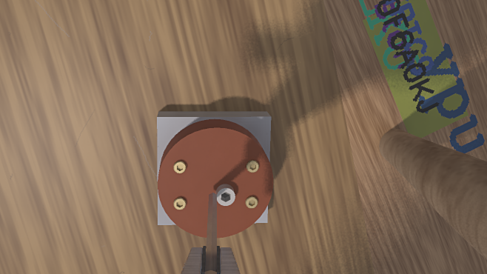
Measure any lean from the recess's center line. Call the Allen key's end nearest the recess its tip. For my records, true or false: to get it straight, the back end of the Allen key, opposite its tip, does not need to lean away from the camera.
False
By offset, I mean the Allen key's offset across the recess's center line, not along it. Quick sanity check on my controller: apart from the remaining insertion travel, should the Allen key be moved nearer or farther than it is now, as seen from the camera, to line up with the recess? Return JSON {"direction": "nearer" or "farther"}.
{"direction": "farther"}
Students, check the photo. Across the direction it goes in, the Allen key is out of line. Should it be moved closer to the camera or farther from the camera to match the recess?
Farther
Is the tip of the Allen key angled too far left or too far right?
Too far right
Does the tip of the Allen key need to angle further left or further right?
Further left
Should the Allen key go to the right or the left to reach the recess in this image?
The right
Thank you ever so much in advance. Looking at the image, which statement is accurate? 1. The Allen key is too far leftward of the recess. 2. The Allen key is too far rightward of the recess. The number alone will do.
1
